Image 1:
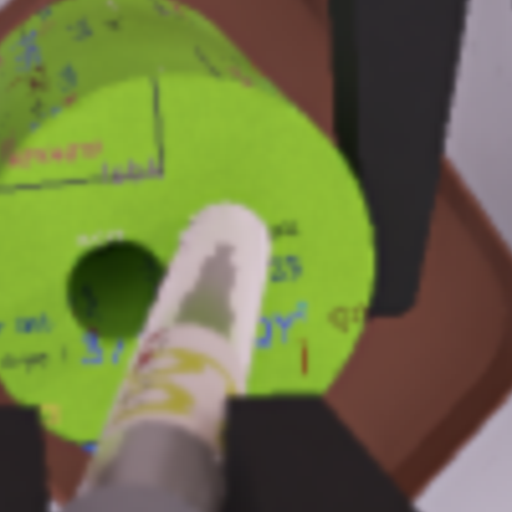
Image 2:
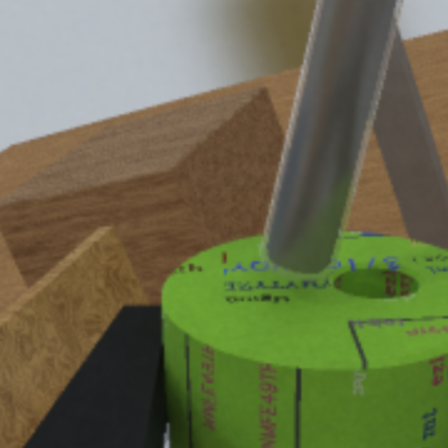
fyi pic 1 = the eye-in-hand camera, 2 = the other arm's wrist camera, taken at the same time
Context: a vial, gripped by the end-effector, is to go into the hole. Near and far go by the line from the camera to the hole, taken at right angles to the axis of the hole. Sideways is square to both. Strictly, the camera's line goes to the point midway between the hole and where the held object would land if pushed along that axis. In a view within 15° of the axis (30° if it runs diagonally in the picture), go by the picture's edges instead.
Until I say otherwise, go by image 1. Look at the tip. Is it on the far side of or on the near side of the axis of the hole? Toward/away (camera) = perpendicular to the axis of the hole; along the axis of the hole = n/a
Near side
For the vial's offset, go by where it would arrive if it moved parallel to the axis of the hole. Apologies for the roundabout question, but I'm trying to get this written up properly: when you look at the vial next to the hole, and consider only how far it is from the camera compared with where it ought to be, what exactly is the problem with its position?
It's too close to the camera
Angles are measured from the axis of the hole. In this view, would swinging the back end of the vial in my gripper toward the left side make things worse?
Yes
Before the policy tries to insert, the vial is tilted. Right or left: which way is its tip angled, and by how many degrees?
Right, 11 degrees
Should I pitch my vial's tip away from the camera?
No.
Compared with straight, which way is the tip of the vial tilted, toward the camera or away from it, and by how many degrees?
Away from the camera, 6°
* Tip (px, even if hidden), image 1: [225, 245]
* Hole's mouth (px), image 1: [118, 292]
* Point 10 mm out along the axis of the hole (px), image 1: [127, 320]
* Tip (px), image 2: [295, 266]
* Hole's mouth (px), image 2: [376, 279]
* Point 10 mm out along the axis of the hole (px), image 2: [379, 209]
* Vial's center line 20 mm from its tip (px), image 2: [332, 116]
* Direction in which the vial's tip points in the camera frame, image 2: [-0.21, 0.94, 0.26]
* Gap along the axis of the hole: 4.5 mm
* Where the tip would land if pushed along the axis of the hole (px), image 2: [295, 298]
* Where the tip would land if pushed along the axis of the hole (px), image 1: [220, 234]
